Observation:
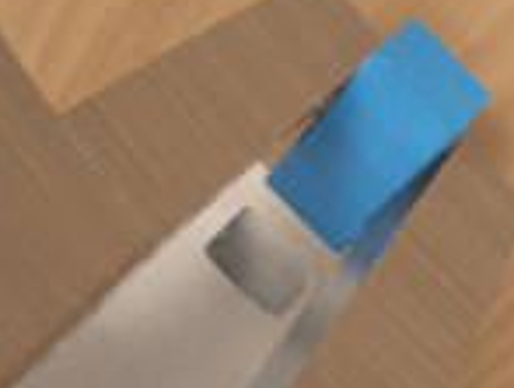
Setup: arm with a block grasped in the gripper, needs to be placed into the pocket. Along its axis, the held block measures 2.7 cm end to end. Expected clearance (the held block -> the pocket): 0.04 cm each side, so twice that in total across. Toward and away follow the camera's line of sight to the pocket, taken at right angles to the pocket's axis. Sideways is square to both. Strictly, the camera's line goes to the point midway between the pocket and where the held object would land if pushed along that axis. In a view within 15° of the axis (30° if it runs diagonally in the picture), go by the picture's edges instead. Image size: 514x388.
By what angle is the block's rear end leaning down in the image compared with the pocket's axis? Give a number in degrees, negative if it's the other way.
0

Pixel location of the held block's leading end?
(321, 194)

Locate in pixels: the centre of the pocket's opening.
(261, 261)

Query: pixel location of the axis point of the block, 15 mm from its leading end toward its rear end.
(381, 130)

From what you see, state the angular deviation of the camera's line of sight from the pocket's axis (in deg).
46

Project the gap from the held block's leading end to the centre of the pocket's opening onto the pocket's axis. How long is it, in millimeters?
18.0 mm

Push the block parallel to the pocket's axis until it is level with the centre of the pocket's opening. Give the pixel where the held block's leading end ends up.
(261, 261)

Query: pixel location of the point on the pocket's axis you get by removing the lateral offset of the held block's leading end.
(321, 194)

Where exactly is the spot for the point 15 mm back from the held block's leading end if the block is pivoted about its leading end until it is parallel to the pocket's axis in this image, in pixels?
(381, 130)
